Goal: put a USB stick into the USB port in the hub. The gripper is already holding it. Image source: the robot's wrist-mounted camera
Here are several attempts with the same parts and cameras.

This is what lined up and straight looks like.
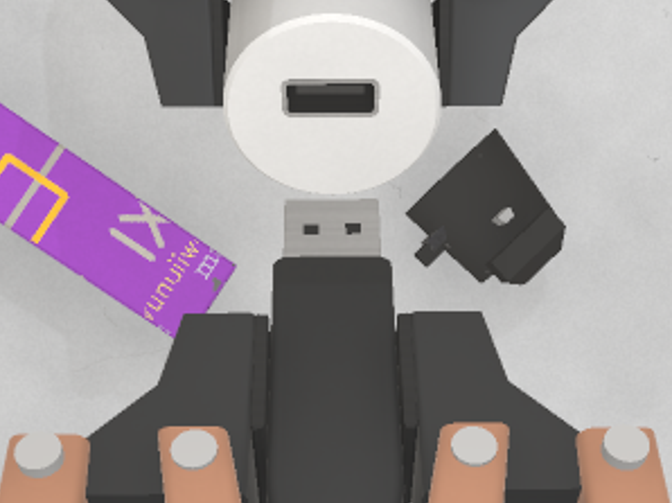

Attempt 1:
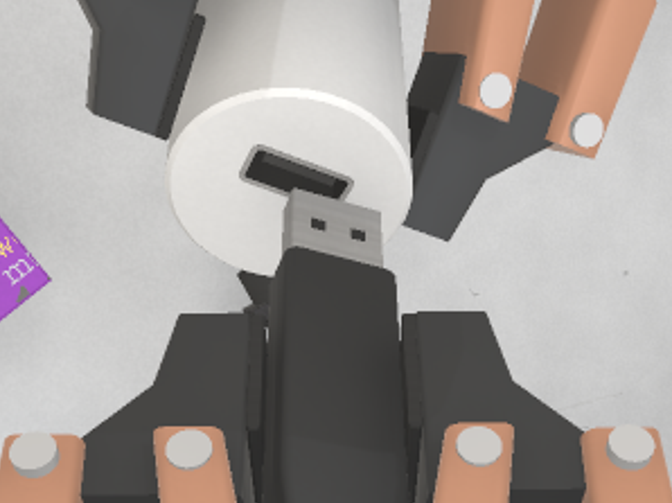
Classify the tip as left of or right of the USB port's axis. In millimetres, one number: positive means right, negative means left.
4.5
